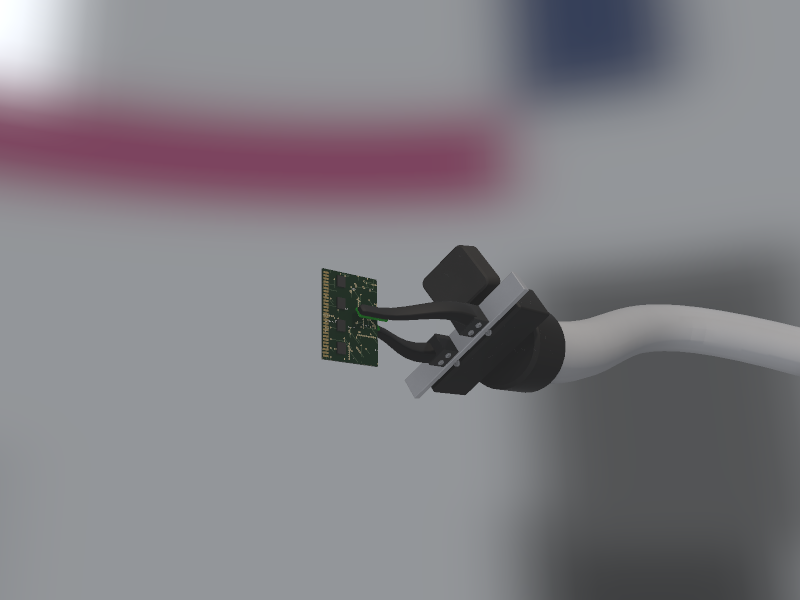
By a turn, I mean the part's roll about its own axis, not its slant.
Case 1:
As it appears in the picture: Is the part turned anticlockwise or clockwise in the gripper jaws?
Clockwise
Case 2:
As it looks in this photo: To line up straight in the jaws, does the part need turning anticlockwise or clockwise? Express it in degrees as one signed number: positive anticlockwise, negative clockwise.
31
